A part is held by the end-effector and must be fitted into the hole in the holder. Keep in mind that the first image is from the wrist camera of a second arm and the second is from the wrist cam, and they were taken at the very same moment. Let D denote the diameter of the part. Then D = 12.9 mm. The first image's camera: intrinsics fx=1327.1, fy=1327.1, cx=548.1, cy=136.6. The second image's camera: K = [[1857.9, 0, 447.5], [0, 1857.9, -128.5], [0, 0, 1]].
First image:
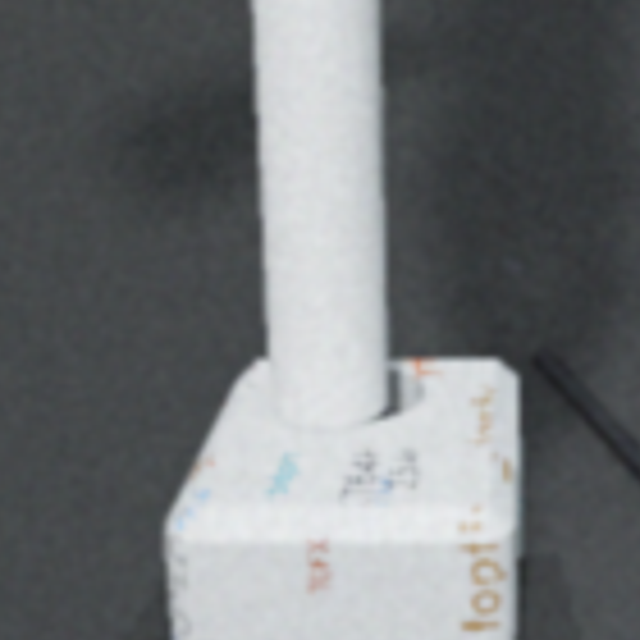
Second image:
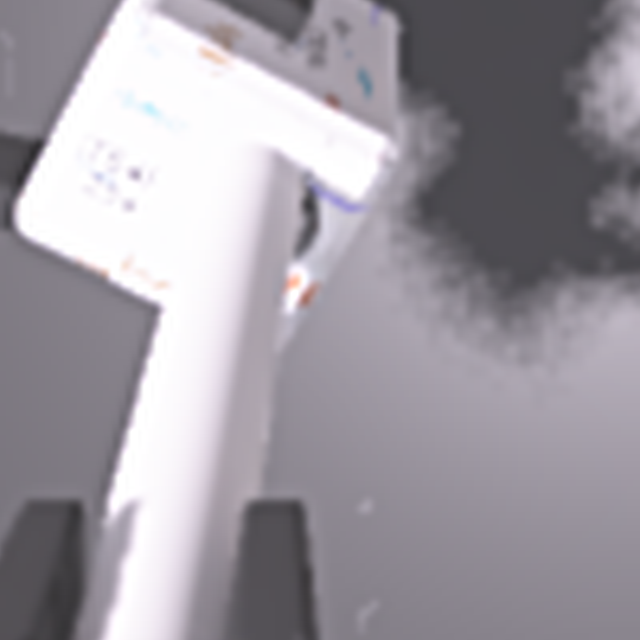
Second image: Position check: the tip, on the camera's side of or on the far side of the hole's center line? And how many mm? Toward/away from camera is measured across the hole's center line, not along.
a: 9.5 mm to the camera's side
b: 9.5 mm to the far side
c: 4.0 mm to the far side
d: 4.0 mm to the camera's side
d
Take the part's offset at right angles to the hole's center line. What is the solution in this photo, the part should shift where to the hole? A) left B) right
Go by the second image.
B
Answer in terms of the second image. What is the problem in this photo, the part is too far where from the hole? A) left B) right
A
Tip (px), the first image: (330, 401)
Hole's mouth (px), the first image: (361, 394)
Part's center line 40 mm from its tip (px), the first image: (318, 57)
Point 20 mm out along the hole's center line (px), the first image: (355, 230)
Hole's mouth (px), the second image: (261, 217)
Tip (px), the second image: (252, 187)
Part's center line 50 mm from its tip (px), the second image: (210, 387)
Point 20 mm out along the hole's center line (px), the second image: (248, 287)
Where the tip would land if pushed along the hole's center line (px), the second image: (253, 186)
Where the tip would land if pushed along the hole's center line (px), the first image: (330, 405)
